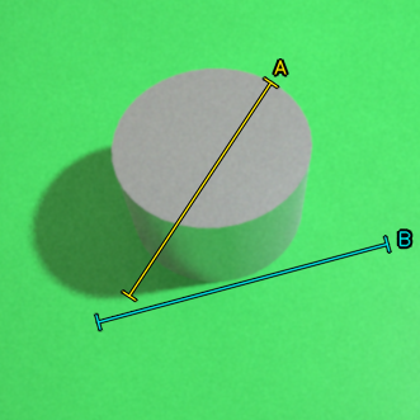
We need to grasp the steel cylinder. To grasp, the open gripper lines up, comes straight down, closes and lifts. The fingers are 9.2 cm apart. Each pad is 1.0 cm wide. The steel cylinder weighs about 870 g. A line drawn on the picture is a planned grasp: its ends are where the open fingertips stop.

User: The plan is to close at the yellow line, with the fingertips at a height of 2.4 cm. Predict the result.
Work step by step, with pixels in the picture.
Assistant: Open fingertips: (129, 295) and (271, 82)
Way in: clear.
The fingers overlap it by 1.4 cm from their tips.
Width at the pads: 6.1 cm
Once gripped, the pads press on it head-on.
Weight: about 870 g
Center of mass: (214, 173), 0.1 cm horizontally from the middle of where it's gripped
The pads can hold that.
Answer: It's held firmly, and lifts cleanly.
